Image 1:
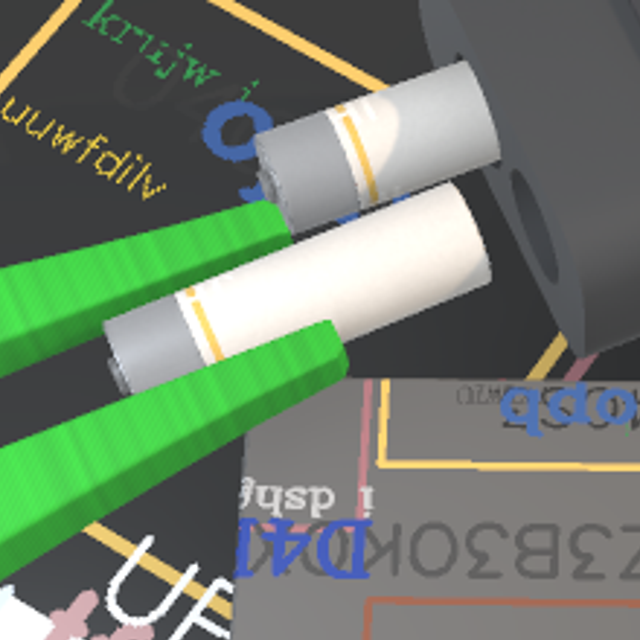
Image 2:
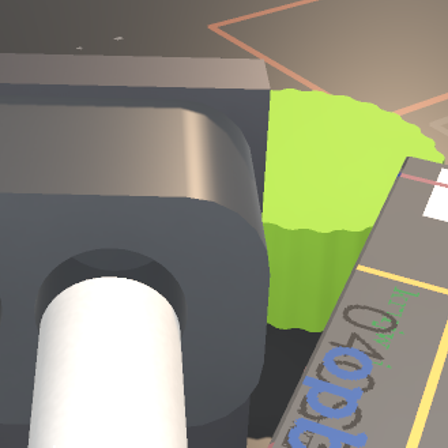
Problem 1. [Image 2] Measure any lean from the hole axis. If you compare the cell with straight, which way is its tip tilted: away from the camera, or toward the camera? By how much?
Toward the camera, 2 degrees
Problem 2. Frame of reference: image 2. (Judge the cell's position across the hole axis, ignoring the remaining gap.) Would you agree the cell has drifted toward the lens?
Yes
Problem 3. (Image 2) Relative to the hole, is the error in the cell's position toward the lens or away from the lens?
Toward the lens
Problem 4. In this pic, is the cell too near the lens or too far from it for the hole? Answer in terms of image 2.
Too near
